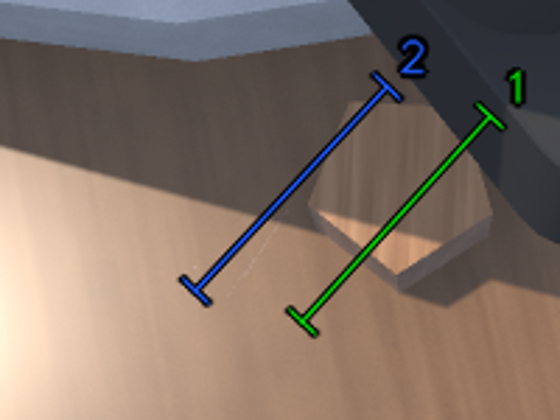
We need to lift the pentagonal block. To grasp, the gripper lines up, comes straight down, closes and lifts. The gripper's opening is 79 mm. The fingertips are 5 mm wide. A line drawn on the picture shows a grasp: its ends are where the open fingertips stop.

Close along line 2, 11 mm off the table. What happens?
A finger catches its edge, and pushes it aside.
